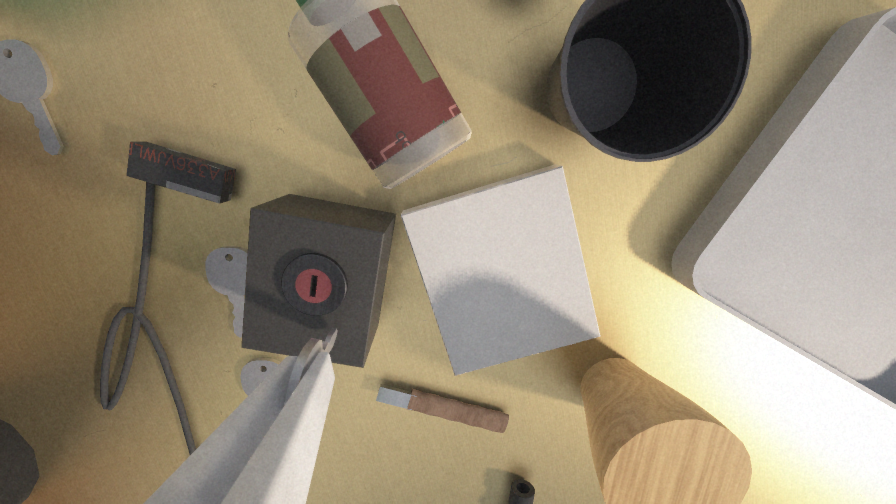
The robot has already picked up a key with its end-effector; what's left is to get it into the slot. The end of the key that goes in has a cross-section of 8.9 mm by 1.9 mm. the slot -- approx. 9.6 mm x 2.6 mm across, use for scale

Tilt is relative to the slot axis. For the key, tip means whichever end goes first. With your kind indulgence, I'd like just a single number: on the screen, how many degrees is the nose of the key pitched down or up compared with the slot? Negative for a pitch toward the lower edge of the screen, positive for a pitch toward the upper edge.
-2°
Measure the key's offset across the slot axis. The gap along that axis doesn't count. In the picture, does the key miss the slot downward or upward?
It misses downward in the picture.
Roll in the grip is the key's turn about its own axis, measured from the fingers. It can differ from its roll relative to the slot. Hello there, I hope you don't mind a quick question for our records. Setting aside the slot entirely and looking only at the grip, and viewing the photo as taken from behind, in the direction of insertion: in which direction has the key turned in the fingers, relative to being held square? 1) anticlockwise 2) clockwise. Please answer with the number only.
2
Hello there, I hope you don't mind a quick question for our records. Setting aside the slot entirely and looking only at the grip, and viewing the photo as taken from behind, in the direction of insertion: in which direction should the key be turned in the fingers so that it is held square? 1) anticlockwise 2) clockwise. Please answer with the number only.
1
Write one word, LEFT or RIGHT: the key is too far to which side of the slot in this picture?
RIGHT
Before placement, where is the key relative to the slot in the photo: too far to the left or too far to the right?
It's too far to the right.
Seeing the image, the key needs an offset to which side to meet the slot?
The left
